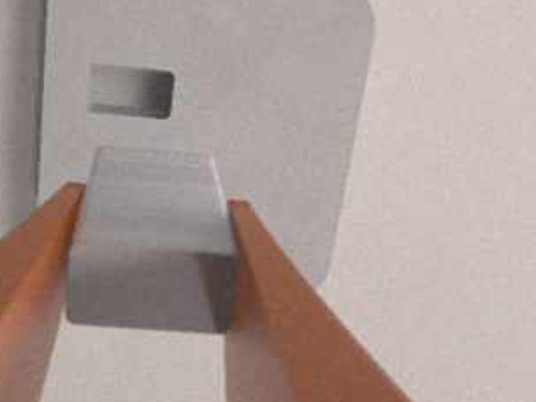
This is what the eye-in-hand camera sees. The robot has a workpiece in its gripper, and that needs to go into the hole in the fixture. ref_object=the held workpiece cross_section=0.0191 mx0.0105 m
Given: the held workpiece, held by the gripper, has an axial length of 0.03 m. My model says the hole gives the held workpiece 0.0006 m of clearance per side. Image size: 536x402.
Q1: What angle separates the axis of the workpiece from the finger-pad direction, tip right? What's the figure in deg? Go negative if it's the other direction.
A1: -3
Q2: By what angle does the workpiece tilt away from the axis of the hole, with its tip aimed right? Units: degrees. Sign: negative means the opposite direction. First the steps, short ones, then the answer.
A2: Tip at (152, 180)
20 mm back along its center line: (151, 244)
If it were straight, that would be at (145, 245)
The difference has a component of 5.9 px right
At about 7.76 px/mm, that's 5.9 / 7.76 = 0.8 mm
Its back end leans asin(0.8 / 20) = 2° that way, so its tip points left
Final answer: -2
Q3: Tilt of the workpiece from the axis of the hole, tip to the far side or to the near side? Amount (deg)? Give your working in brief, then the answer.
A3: If it were straight, the workpiece would be seen about 25° from end-on
It's seen about 24° from end-on
Its back end leans 25 - 24 = 1° to the near side, so its tip points to the far side
Final answer: Far side, 1°
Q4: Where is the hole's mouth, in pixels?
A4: (129, 91)
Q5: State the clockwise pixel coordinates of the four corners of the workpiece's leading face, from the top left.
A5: (95, 144), (214, 154), (207, 214), (90, 205)
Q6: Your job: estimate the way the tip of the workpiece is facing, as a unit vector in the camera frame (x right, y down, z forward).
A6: [-0.03, -0.25, 0.97]
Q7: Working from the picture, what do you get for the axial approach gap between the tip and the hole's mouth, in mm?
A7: 42.8 mm
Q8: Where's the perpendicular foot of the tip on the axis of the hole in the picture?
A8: (107, 167)
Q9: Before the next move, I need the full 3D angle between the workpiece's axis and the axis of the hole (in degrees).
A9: 2°
